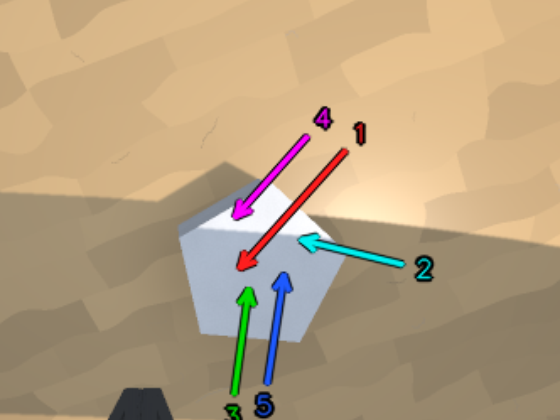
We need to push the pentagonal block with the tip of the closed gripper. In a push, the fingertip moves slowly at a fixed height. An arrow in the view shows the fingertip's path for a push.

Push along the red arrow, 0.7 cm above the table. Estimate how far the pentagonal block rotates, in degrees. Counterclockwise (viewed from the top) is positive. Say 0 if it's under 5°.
0
